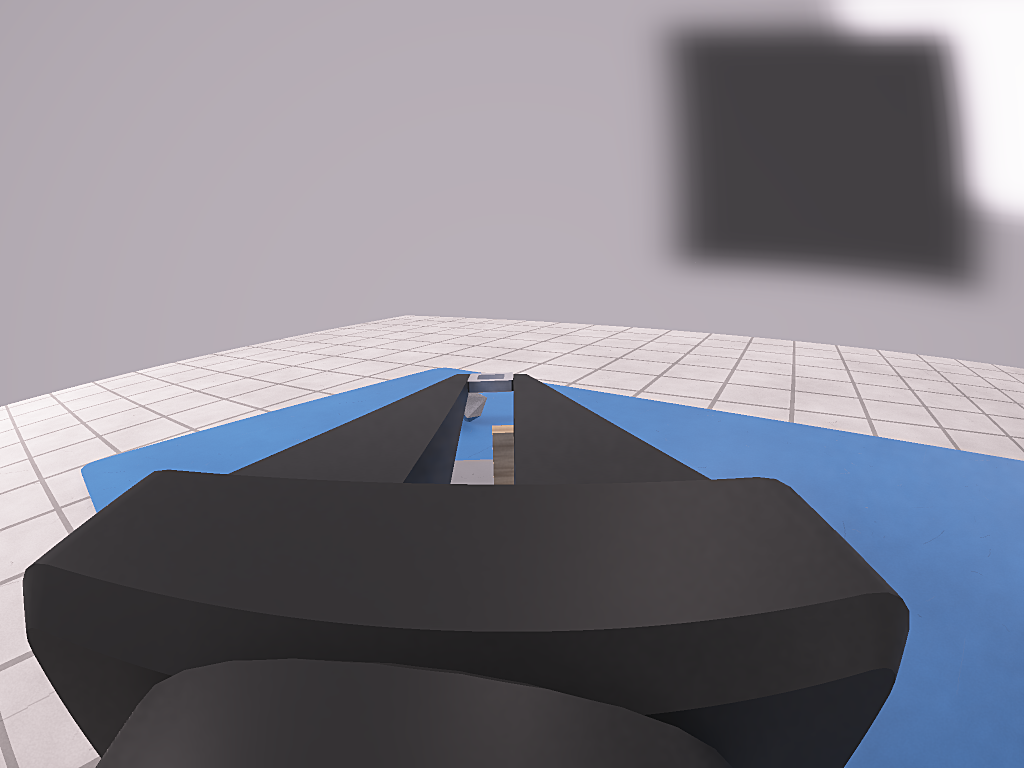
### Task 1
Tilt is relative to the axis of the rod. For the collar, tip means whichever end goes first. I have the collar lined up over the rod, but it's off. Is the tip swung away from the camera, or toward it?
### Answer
Toward the camera.
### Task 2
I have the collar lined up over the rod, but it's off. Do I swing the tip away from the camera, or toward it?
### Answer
Away from the camera.
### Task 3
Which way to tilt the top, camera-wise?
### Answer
Toward the camera.
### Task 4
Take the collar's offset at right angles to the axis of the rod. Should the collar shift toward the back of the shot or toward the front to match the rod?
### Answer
Toward the back
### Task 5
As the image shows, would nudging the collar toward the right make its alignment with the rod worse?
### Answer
No
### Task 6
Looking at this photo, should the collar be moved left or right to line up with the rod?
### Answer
It should be moved right.
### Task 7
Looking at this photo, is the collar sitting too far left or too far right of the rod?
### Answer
It's sitting too far left.
